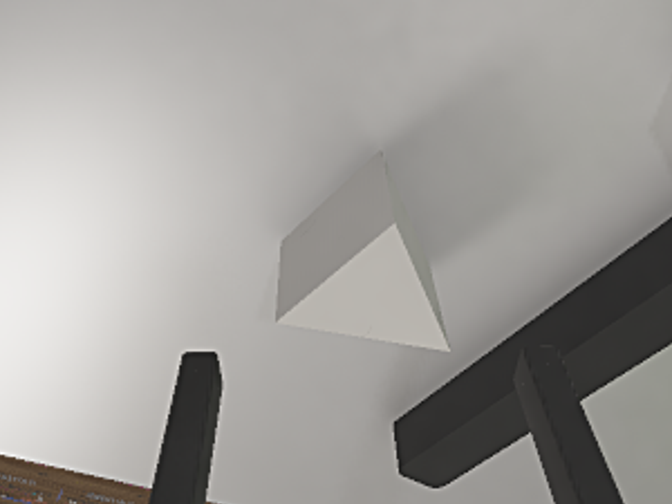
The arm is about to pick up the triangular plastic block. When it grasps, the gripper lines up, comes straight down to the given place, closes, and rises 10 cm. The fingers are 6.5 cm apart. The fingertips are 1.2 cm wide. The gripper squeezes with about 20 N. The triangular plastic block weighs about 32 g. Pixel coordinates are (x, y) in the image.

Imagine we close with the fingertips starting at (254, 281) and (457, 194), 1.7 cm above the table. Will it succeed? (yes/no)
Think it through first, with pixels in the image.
Way in: clear.
The fingers overlap it by 1.7 cm from their tips.
Width at the pads: 4.2 cm
Once gripped, the pads press on it about 5° from head-on.
Weight: about 32 g
Center of mass: (368, 259), 1.1 cm horizontally from the middle of where it's gripped
The pads can hold that.
Answer: yes
